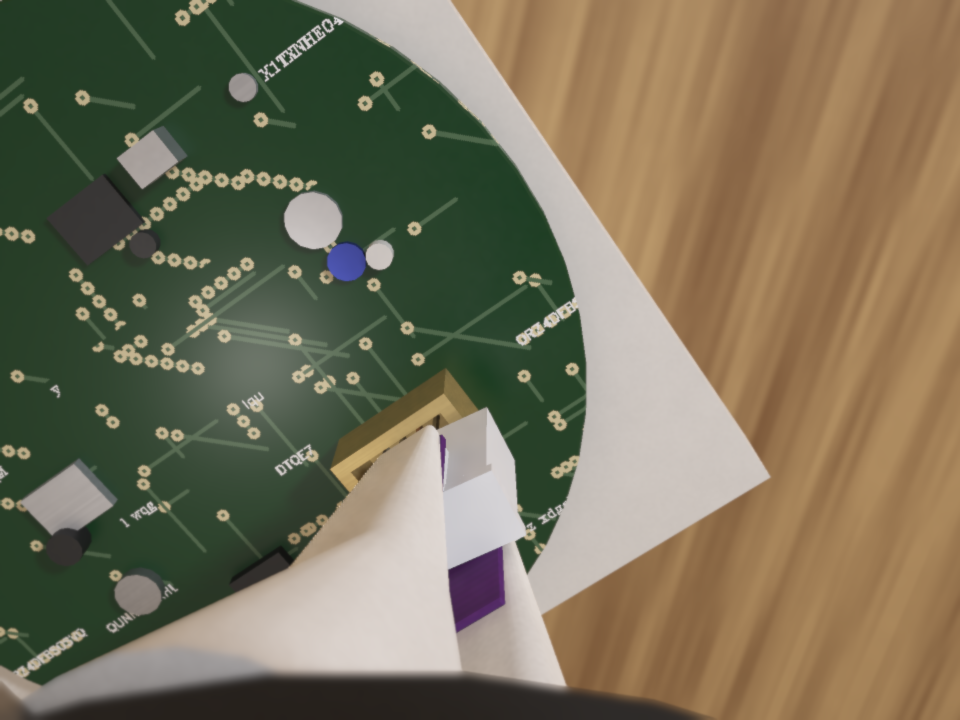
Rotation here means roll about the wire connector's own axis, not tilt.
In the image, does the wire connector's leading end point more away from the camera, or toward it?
Away
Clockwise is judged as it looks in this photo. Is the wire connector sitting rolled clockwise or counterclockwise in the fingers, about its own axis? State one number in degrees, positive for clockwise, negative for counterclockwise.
+8
